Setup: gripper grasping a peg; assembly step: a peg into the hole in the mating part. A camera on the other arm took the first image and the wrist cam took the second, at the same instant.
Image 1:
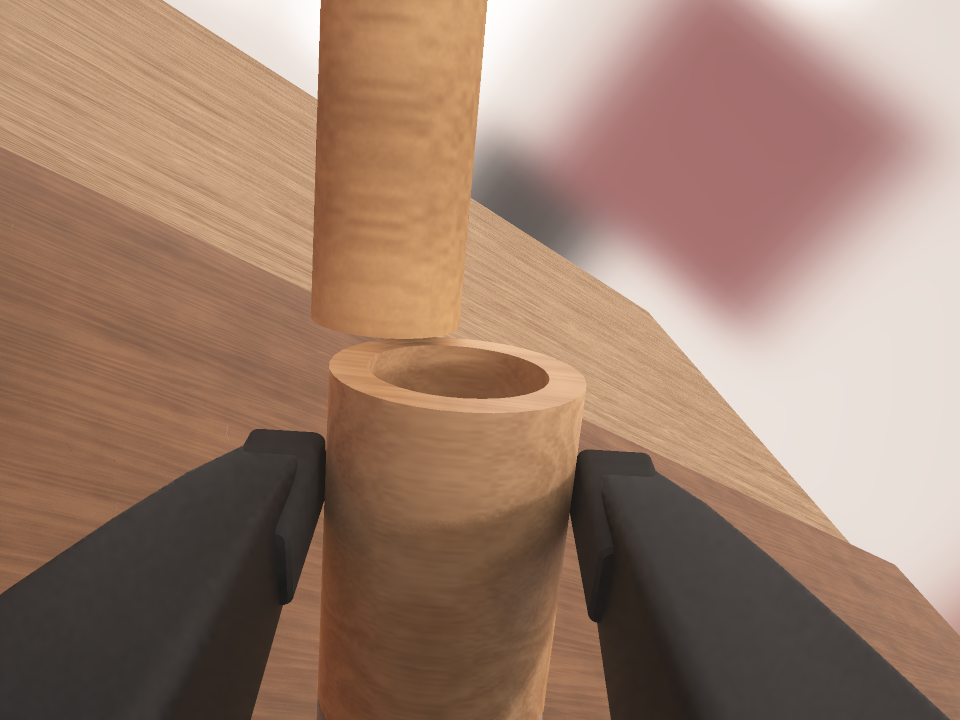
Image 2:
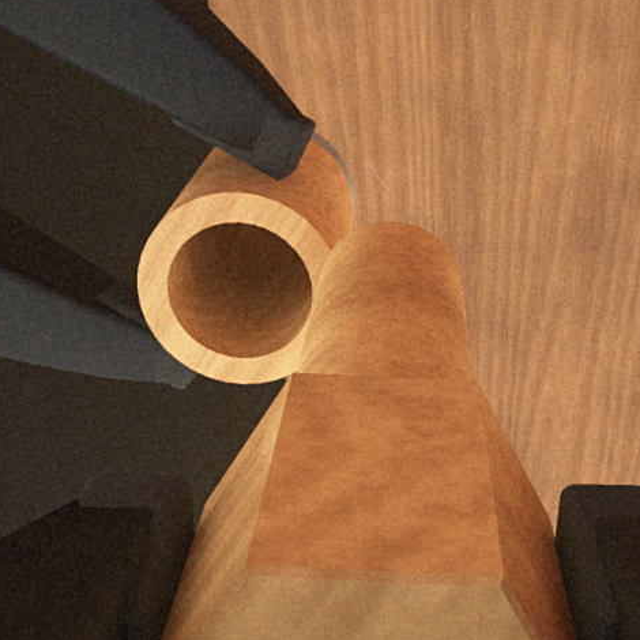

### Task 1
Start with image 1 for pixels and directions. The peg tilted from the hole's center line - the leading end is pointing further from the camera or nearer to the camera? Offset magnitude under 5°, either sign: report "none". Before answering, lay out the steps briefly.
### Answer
Leading end at (386, 319)
30 mm back along its center line: (398, 111)
If it were straight, that would be at (397, 111)
The difference has a component of 0.2 px nearer to the camera
At about 0.49 px/mm, that's 0.2 / 0.49 = 0.4 mm
Its tail end leans asin(0.4 / 30) = 1° that way, so its leading end points further from the camera
Answer: none

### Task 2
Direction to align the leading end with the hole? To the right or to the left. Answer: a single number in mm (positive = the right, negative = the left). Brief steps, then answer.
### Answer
Leading end at (386, 319), hole at (458, 369)
Gap along the axis ≈ 0.9 mm
Pushed straight in, it lands at (385, 324)
Its miss has a component of 75.1 px to the left
Scale that way ≈ 7.26 px/mm
Offset = 75.1 / 7.26 = 10.3 mm
Answer: 10.3

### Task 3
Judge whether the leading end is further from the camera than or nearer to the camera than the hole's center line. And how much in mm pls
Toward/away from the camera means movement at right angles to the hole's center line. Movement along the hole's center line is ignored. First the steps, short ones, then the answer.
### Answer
Image 1: leading end at (386, 319), hole at (458, 369)
Image 2: leading end at (390, 290), hole at (240, 292)
Let g be the gap along the axis, d the offset away from image 1's camera, and s the offset to the right in image 1
s ≈ -10.4 mm
In image 1 it looks 6.6 mm out along the axis: 0.96 g + 0.28 d + 0.02 s = 6.6
In image 2 it looks 21.3 mm across the axis (right is positive): 1.0 d - 0.01 s = 21.3
Solving: g = 0.9 mm, d = 21.2 mm
Answer: further, 21.2 mm
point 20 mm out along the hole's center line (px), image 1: (472, 206)
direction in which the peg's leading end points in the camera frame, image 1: [-0.09, 0.96, 0.27]
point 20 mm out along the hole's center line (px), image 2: (220, 343)
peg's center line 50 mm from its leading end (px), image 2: (382, 448)
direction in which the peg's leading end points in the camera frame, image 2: [-0.01, -0.44, 0.90]
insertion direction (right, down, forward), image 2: [-0.02, -0.44, 0.90]
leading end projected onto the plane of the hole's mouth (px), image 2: (390, 288)

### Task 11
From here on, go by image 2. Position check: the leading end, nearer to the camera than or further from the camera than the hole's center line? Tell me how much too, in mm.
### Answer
nearer, 6.0 mm

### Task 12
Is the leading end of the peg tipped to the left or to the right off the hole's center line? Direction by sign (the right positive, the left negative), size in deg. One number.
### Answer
1

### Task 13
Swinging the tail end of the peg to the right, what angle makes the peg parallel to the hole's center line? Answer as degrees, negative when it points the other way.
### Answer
1
